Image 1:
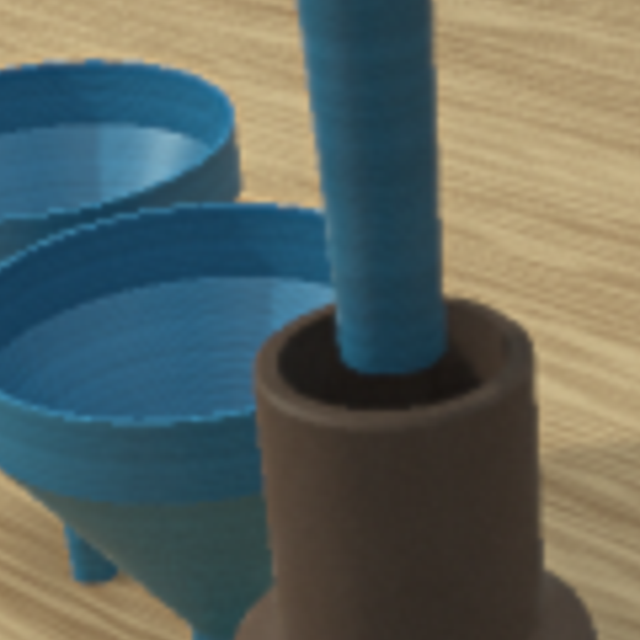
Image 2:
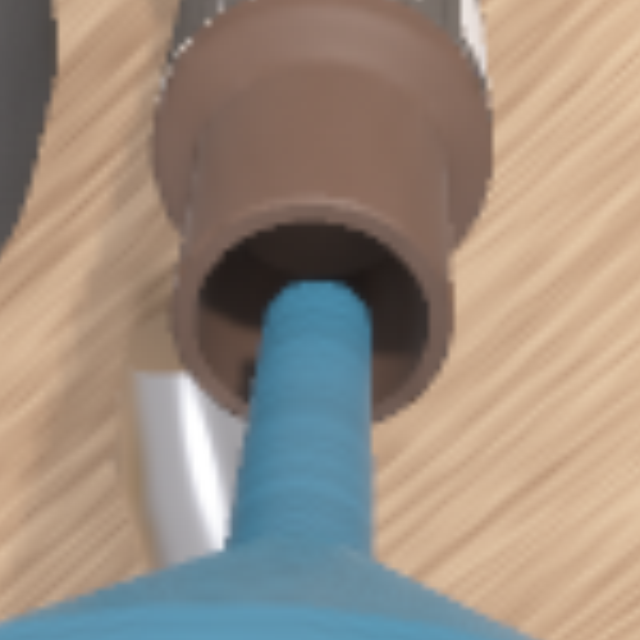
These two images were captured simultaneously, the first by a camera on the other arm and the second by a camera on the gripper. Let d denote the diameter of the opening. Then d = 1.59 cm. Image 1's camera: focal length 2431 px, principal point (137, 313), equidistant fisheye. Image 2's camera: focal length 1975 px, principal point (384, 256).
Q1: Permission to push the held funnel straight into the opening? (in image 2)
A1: Yes. It's lined up and straight, so guide it straight in.
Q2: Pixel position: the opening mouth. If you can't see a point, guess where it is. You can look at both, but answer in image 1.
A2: (392, 353)
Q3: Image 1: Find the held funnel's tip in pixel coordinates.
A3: (393, 348)
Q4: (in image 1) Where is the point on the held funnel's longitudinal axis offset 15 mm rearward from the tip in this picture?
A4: (377, 145)
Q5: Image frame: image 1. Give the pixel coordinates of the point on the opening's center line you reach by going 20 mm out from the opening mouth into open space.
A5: (371, 78)
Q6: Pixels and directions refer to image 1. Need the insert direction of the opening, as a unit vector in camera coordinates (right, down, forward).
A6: [0.11, 0.89, 0.44]
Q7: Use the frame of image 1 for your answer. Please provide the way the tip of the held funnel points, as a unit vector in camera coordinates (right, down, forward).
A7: [0.12, 0.88, 0.45]
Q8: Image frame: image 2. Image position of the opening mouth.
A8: (311, 323)
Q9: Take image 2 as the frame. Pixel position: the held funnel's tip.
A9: (317, 325)
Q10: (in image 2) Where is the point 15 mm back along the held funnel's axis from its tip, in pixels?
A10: (306, 458)
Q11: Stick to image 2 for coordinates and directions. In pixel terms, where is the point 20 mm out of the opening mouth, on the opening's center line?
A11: (300, 506)
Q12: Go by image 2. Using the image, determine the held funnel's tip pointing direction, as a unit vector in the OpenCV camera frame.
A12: [0.01, -0.50, 0.86]
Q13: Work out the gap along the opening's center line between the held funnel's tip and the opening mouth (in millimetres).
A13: 0.2
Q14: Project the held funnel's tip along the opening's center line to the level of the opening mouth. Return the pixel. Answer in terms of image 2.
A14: (317, 324)
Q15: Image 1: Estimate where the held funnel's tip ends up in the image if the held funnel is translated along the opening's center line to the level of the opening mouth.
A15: (393, 351)
